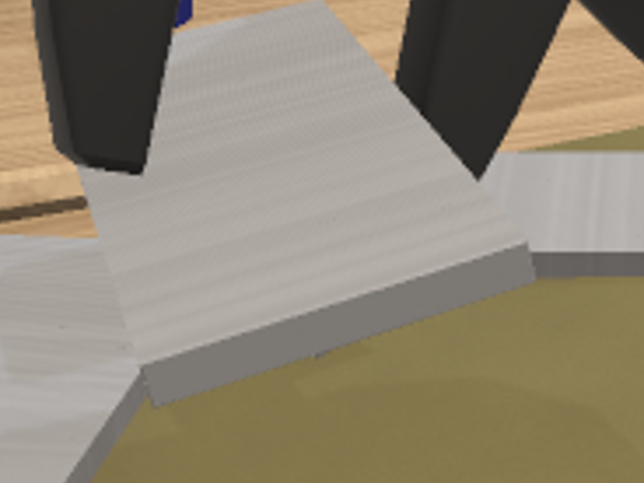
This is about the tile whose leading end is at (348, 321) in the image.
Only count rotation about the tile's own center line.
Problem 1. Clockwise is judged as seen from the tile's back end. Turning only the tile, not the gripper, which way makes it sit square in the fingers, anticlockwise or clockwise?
anticlockwise
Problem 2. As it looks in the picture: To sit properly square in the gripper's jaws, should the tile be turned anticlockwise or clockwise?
clockwise
